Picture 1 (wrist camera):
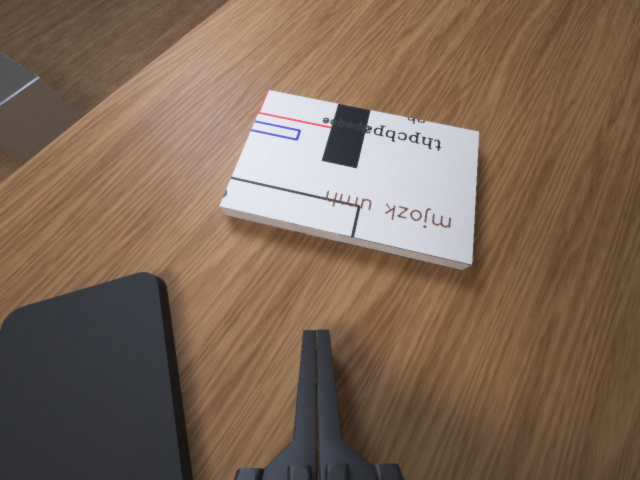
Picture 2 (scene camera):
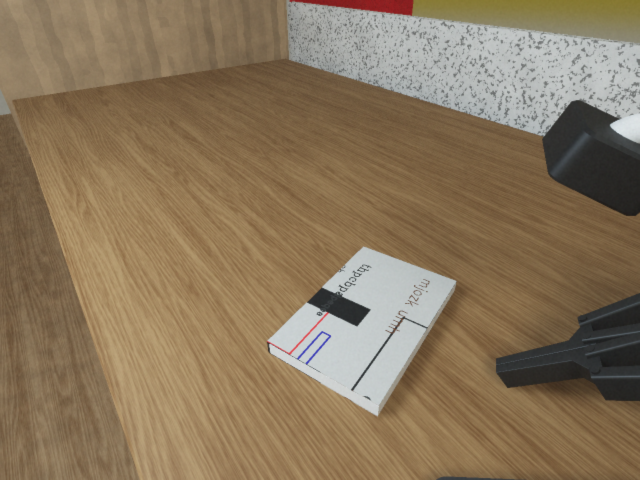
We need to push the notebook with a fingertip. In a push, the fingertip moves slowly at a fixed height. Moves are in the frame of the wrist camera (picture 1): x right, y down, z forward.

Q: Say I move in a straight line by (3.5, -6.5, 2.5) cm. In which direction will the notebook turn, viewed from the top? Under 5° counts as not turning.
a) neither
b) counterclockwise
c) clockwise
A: b

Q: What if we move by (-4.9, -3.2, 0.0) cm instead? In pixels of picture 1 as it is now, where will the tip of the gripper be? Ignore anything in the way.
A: (213, 274)
